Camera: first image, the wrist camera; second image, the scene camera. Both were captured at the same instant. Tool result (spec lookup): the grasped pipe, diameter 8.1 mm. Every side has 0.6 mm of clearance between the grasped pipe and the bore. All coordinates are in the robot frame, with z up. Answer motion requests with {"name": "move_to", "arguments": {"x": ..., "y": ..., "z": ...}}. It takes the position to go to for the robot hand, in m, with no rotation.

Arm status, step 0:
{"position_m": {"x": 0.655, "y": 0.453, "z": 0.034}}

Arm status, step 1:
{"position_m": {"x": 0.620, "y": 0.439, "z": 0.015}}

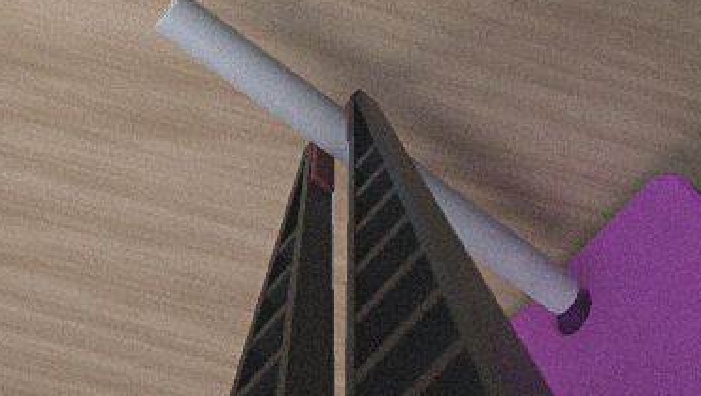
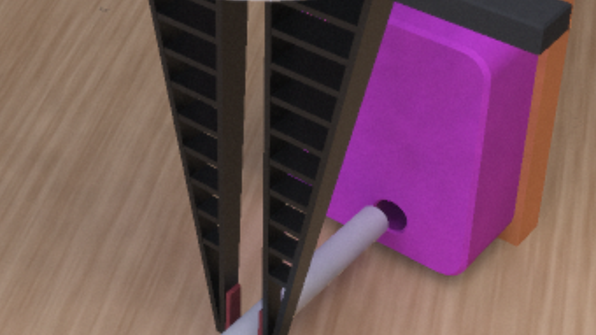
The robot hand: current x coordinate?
0.620
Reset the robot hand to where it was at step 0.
{"name": "move_to", "arguments": {"x": 0.655, "y": 0.453, "z": 0.034}}
